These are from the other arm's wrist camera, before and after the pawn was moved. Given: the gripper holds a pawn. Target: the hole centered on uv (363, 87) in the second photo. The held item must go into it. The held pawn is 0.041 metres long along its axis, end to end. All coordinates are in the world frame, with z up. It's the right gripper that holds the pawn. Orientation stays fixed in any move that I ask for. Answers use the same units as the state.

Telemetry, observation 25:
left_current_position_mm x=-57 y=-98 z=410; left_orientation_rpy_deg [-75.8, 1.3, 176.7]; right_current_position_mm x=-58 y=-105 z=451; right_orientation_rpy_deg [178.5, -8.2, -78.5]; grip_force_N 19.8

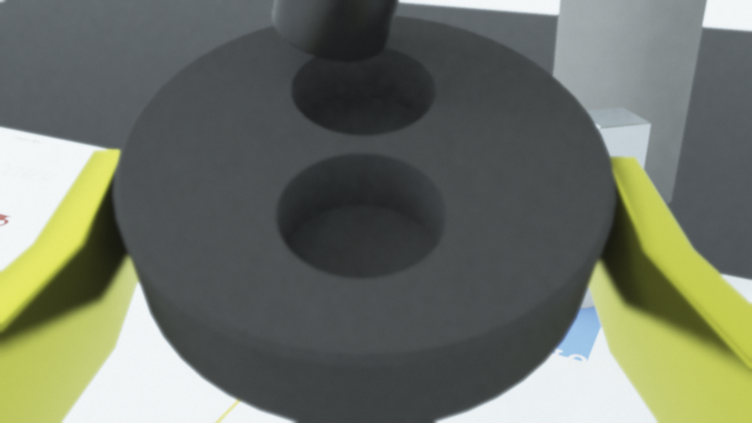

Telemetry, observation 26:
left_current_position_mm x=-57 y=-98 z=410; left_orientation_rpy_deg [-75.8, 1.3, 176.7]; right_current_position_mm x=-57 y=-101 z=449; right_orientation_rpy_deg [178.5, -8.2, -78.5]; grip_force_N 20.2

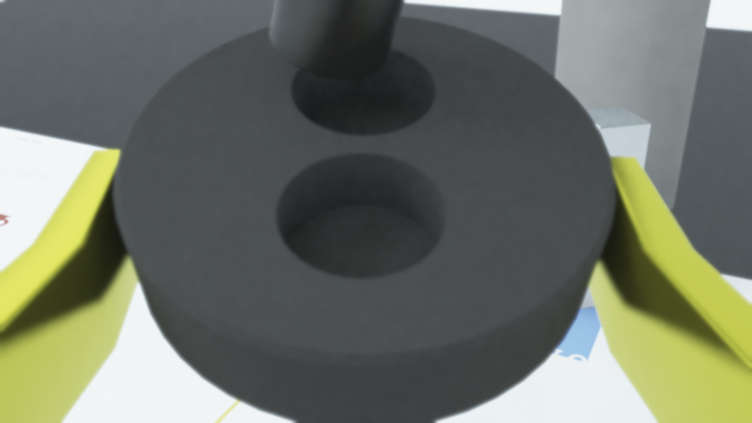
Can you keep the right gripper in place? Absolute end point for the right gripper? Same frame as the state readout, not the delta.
x=-57 y=-101 z=449

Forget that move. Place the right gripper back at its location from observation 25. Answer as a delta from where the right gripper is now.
x=-1 y=-4 z=2
